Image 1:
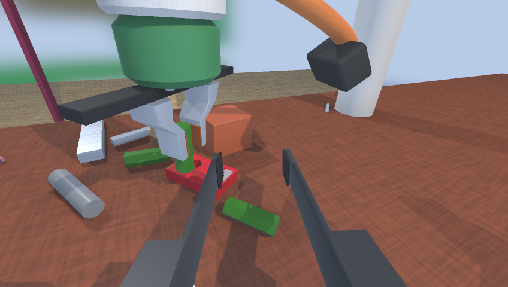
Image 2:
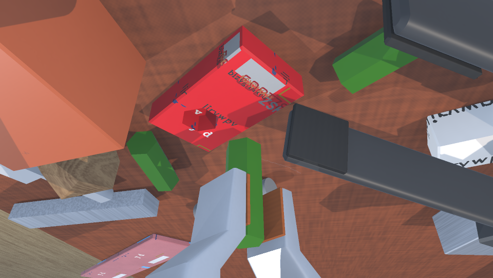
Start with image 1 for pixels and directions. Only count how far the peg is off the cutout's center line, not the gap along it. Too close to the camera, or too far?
Too close.
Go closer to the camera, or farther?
Farther.
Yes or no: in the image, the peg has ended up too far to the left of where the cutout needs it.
Yes
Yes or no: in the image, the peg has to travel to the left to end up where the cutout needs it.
No
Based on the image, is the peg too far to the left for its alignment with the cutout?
Yes
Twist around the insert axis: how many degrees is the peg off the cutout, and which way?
4°, counterclockwise
